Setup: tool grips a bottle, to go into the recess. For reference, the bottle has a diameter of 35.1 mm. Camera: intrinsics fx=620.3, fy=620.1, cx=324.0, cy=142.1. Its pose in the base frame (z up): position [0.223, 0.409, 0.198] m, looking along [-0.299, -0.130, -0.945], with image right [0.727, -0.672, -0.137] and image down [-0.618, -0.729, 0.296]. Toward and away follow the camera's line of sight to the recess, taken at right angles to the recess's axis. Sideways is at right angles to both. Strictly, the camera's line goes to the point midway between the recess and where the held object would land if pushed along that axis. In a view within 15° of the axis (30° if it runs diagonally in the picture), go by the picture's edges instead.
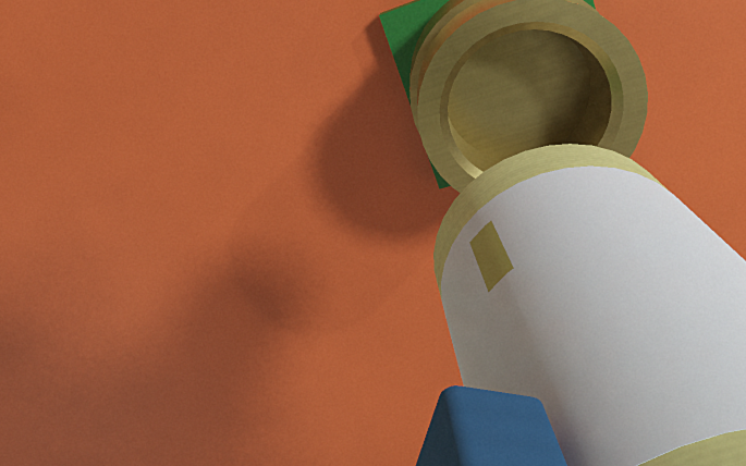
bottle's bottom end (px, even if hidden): (548, 245)
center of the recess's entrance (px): (529, 111)
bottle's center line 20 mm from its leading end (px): (601, 335)
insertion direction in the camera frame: [0.14, -0.30, 0.95]
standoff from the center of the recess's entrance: 56.8 mm
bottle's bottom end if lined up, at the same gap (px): (597, 207)
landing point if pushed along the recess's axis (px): (499, 137)
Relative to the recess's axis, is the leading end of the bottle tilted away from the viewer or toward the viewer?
toward
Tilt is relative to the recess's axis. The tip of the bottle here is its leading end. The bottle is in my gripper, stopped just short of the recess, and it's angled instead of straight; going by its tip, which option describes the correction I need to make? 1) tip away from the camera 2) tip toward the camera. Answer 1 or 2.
1
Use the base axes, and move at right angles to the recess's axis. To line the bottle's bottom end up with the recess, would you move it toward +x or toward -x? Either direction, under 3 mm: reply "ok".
+x
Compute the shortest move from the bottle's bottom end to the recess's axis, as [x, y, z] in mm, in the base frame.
[9.1, 0.6, 0.0]
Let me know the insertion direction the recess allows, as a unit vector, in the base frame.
[0.00, 0.00, -1.00]
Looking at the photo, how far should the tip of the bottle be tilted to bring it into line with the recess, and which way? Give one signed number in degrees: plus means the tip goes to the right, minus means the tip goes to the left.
3°
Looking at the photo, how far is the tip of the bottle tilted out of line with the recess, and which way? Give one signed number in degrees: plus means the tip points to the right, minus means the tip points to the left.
-3°
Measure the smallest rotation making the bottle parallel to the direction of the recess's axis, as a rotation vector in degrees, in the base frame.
[-9, -1, 0]
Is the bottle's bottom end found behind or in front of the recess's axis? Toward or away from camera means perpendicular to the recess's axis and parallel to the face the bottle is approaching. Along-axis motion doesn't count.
behind
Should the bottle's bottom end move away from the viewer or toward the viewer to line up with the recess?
toward
